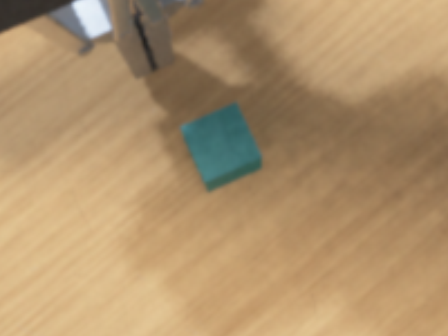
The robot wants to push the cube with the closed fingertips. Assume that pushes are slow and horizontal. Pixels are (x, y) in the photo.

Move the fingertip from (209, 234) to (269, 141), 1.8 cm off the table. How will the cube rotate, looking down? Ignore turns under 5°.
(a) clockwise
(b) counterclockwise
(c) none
b
